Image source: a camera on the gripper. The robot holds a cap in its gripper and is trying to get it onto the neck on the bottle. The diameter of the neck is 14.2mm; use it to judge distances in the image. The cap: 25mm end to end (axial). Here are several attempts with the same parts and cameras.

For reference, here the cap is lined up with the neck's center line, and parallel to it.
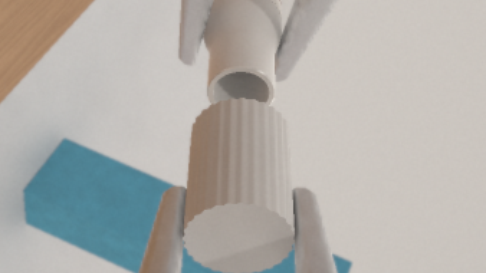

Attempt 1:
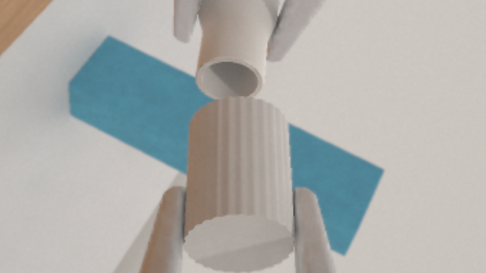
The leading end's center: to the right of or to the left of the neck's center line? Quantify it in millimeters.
Right, 2.9 mm
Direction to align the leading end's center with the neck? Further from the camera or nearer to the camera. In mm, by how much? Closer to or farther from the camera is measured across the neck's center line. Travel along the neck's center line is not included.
Further, 0.9 mm
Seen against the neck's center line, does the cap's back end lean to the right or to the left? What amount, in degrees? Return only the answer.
Right, 5 degrees
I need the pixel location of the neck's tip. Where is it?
(229, 81)

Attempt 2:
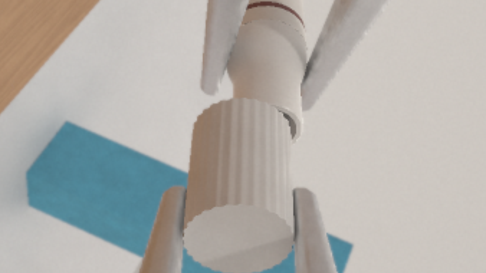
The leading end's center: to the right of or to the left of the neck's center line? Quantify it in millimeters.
Left, 5.1 mm
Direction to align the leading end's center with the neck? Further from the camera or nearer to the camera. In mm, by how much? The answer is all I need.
Further, 2.7 mm
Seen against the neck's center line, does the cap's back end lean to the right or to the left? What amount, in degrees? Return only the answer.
Left, 1 degree
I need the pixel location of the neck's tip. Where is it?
(267, 129)
